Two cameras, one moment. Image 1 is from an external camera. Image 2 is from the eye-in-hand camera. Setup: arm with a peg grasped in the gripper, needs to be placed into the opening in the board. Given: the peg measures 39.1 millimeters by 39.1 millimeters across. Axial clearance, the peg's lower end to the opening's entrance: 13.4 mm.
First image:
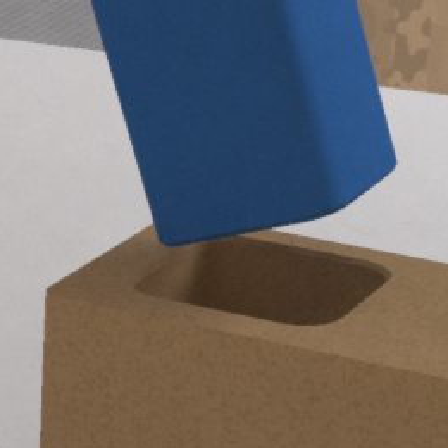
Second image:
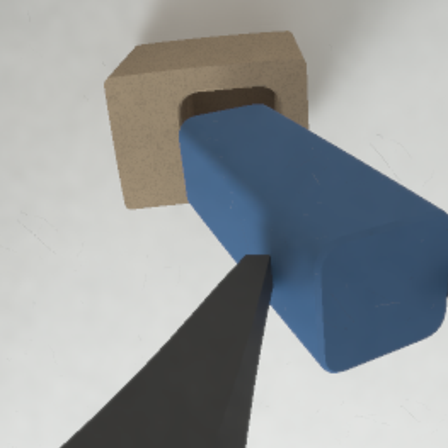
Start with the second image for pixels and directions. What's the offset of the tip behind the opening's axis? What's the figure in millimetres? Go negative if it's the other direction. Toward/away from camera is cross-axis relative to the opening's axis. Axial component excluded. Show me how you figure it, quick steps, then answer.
The second image: tip at (229, 156), opening at (232, 136)
The first image: tip at (280, 207), opening at (261, 277)
Let g be the gap along the axis, d the offset away from the second image's camera, and s the offset to the right in the second image
s ≈ -0.8 mm
In the second image it looks 7.8 mm out along the axis: 0.33 g + 0.94 d = 7.8
In the first image it looks 13.5 mm out along the axis: 0.95 g + 0.29 d + 0.16 s = 13.5
Solving: g = 13.2 mm, d = 3.7 mm
Final answer: 3.7
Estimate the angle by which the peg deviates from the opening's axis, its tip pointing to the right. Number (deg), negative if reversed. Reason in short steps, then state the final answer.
Tip at (229, 156)
50 mm back along its center line: (280, 201)
If it were straight, that would be at (227, 212)
The difference has a component of 53.6 px to the right
At about 3.09 px/mm, that's 53.6 / 3.09 = 17.3 mm
Its tail end leans asin(17.3 / 50) = 20° that way, so its tip points to the left
Final answer: -20
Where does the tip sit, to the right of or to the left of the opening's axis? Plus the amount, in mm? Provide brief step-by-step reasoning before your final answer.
Tip at (229, 156), opening at (232, 136)
Gap along the axis ≈ 13.4 mm
Pushed straight in, it lands at (229, 144)
Its miss has a component of 2.0 px to the left
Scale that way ≈ 2.4 px/mm
Offset = 2.0 / 2.4 = 0.8 mm
Final answer: 0.8 mm left
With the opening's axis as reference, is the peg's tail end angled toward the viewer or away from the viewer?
toward
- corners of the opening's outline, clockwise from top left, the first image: (120, 287), (208, 231), (397, 267), (321, 329)
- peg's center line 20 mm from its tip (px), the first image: (253, 106)
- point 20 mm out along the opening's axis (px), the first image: (269, 177)
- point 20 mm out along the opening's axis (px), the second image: (231, 153)
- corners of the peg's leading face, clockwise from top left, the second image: (179, 121), (268, 103), (274, 188), (191, 209)
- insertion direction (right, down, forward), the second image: [-0.18, -0.53, 0.83]
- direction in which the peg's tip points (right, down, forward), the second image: [-0.52, -0.45, 0.73]
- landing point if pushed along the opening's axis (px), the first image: (274, 273)
